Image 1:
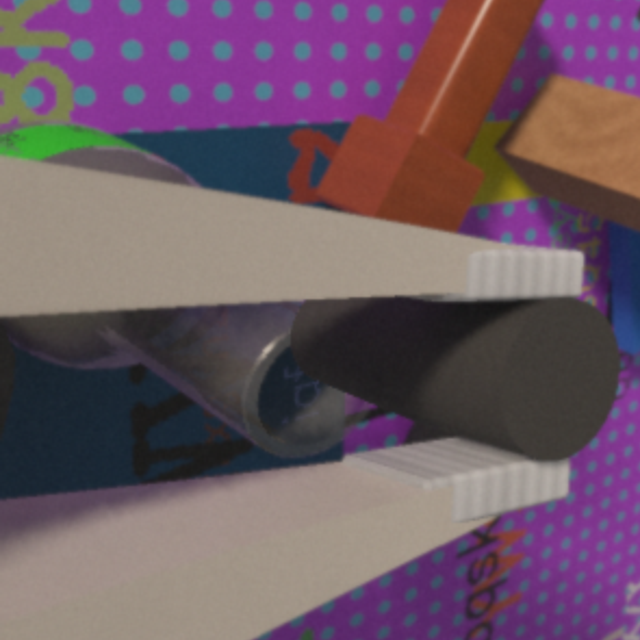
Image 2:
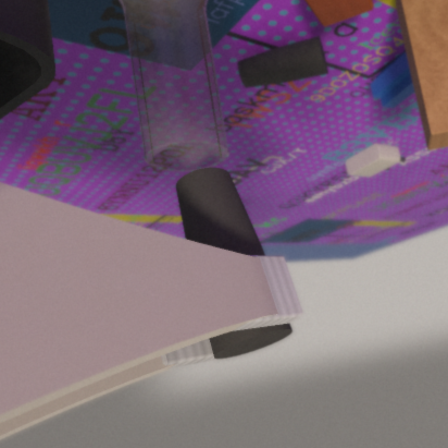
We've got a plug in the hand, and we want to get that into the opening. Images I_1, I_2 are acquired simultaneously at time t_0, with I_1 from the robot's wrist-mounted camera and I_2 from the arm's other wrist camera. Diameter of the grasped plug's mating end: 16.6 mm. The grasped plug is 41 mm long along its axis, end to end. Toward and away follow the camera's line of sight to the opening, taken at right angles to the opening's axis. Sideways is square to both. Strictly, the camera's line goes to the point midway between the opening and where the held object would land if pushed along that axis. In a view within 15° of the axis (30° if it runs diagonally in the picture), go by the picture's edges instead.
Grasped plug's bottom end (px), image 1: (337, 333)
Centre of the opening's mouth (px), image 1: (317, 388)
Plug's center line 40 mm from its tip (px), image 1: (557, 378)
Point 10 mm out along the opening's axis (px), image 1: (357, 413)
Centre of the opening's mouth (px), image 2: (188, 158)
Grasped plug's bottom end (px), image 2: (203, 181)
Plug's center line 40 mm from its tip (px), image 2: (253, 339)
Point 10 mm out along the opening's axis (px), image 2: (193, 194)
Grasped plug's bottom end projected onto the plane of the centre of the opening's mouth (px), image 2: (196, 136)
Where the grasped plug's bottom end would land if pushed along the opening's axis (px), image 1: (288, 306)

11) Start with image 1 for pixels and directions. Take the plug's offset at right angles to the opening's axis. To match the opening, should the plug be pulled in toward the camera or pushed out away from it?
Pushed out

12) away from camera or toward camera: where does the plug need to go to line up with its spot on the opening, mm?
away from camera, 11.9 mm

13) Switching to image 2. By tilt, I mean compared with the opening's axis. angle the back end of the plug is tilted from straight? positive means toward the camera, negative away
+9°
